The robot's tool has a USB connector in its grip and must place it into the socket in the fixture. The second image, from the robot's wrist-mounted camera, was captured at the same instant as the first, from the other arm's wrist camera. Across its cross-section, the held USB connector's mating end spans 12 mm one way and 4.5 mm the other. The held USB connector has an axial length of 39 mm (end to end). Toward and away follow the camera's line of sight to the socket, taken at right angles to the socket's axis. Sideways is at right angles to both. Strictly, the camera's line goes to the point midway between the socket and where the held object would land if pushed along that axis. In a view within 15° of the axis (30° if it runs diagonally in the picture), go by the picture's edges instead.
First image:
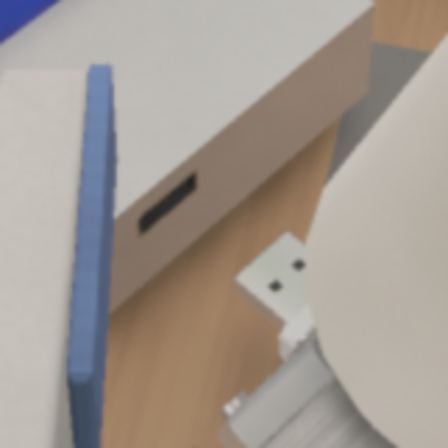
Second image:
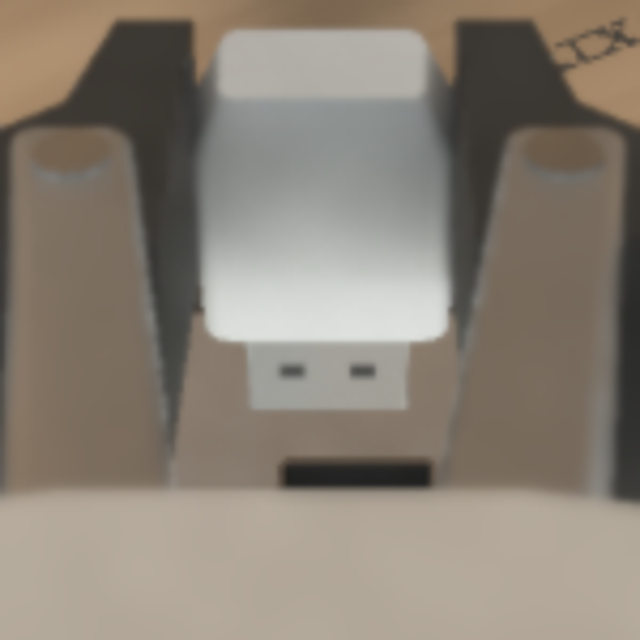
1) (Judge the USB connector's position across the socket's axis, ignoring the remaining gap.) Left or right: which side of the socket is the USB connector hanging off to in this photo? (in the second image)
left

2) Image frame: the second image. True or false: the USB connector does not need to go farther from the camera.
False

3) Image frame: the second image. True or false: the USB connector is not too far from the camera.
True
